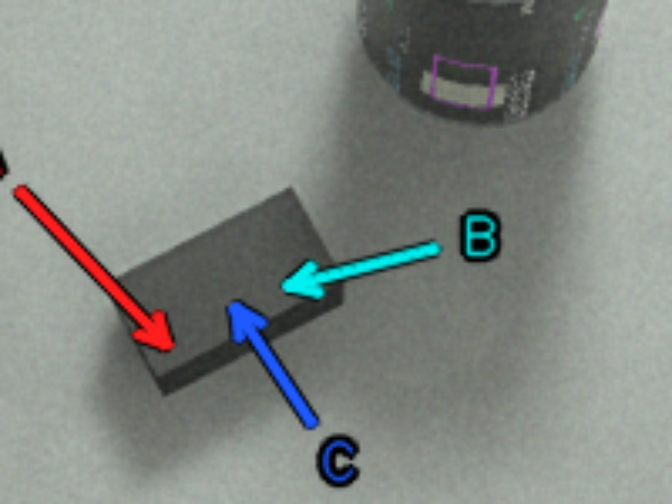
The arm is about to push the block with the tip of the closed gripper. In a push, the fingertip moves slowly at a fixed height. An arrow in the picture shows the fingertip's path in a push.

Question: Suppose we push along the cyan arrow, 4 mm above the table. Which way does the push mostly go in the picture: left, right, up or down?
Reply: left

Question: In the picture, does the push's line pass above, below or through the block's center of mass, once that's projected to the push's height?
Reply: Through it

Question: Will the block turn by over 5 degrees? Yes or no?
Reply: No
